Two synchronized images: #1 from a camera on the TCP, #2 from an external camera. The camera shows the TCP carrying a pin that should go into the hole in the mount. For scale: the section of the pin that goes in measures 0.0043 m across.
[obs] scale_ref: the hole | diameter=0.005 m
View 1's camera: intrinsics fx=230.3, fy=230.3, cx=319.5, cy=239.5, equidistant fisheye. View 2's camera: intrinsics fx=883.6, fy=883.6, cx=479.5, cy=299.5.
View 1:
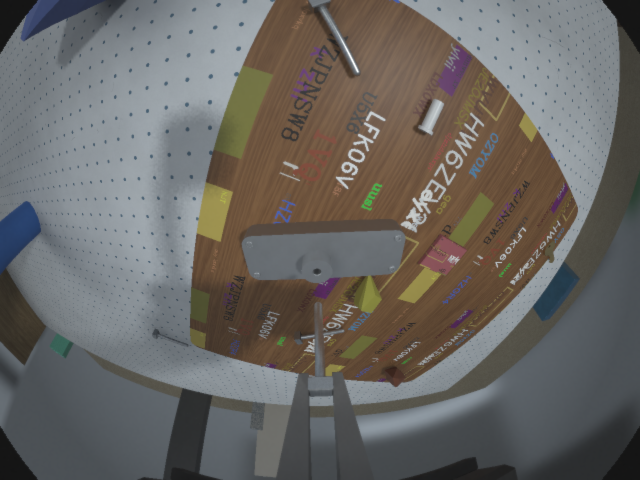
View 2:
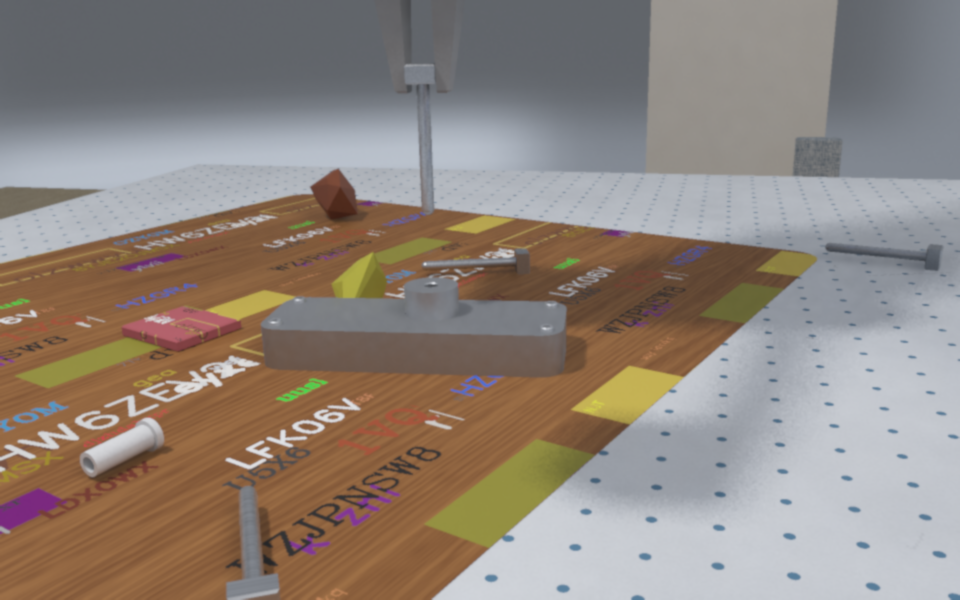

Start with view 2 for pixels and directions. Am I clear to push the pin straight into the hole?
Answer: Yes. It's lined up and straight, so guide it straight in.
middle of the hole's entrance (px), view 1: [317, 272]
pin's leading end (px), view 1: [318, 303]
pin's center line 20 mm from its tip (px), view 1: [319, 334]
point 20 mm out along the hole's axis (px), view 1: [317, 296]
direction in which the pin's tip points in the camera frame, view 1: [-0.03, -0.55, 0.83]
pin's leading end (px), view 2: [428, 214]
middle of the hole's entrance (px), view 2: [431, 284]
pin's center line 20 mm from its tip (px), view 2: [425, 155]
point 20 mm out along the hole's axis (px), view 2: [428, 228]
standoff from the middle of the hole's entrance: 24.5 mm
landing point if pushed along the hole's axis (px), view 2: [431, 284]
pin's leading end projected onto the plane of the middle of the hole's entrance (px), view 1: [317, 272]
